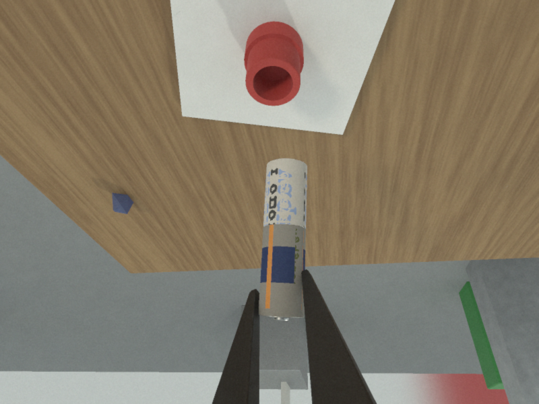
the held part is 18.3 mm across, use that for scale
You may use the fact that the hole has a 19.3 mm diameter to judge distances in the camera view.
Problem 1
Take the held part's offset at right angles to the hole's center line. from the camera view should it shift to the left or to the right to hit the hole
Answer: to the left
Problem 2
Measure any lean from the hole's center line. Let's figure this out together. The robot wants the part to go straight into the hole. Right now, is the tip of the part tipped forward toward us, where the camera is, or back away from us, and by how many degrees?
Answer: Forward toward us, 20 degrees.
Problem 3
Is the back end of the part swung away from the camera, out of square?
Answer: Yes
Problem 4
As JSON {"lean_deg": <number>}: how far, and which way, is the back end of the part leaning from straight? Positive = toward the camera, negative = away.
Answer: {"lean_deg": -20}
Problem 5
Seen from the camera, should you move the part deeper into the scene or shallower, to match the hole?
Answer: Shallower
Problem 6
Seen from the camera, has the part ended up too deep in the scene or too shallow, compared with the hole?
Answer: Too deep
